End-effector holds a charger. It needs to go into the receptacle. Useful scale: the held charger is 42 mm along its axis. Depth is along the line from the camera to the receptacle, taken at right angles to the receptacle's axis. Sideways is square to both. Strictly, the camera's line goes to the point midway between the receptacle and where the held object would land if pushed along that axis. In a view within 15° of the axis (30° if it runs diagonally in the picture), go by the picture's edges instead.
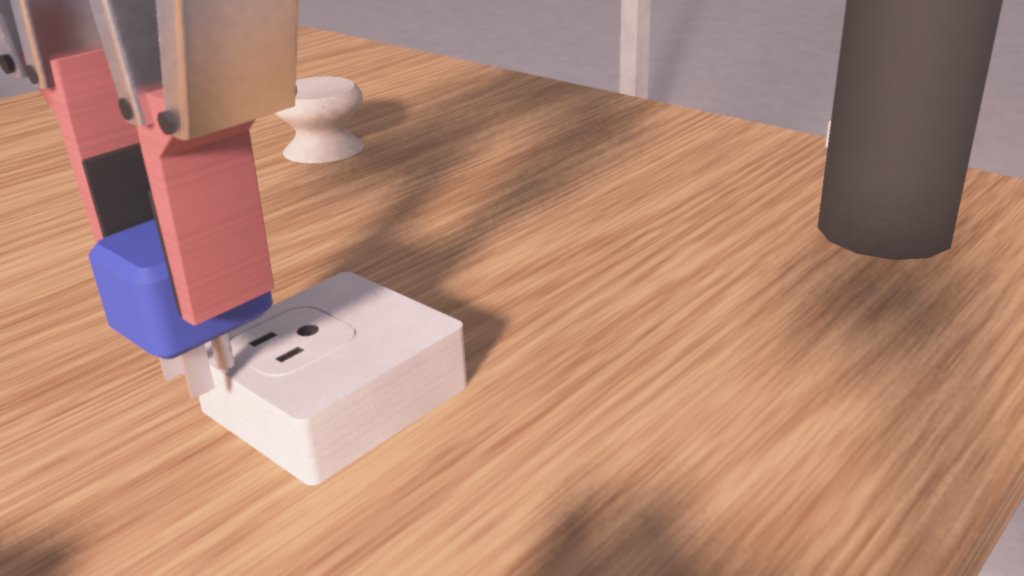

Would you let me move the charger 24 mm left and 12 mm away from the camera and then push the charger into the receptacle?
No. That move goes the wrong way. Shift the charger 24 mm right and 12 mm away from the camera. Then slide it straight in.
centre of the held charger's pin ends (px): (207, 375)
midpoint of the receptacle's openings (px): (291, 339)
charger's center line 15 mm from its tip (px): (195, 327)
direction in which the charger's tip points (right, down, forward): [0.03, 0.87, 0.49]
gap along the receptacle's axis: 1 mm
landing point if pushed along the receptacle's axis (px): (208, 380)
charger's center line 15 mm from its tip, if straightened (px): (195, 327)
